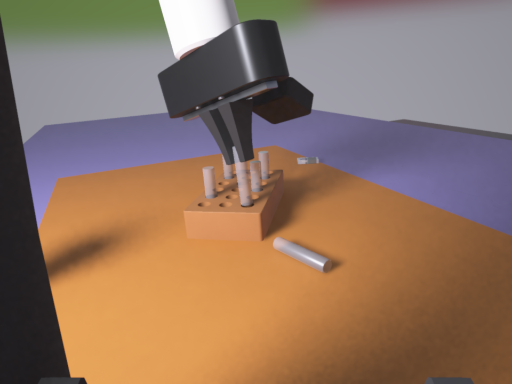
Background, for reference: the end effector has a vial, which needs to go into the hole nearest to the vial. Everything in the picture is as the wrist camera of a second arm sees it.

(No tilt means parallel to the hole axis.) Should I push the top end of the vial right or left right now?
Right
